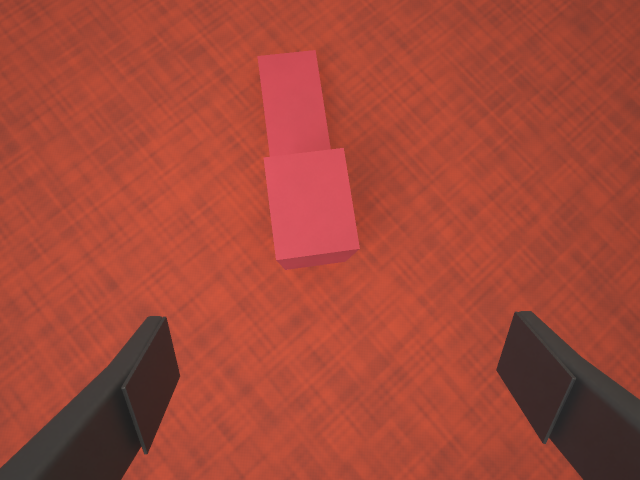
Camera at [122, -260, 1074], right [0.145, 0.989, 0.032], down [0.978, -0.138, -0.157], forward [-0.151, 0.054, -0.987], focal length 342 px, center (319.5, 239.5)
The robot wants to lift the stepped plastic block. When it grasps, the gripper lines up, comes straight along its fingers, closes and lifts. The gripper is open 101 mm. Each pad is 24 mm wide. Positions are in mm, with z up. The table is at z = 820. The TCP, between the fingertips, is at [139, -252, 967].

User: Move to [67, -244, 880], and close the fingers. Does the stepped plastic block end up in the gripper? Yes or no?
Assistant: Yes

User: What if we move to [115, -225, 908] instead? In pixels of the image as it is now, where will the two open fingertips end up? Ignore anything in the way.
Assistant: [274, 270] and [479, 268]

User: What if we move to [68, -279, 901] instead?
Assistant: [158, 196] and [354, 196]

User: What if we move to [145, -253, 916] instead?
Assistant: [218, 345] and [443, 342]

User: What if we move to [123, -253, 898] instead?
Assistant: [222, 296] and [419, 293]

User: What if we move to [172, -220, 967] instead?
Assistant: [294, 448] and [632, 439]

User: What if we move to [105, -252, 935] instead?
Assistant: [197, 250] and [443, 248]

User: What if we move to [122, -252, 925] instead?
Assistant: [209, 293] and [442, 291]
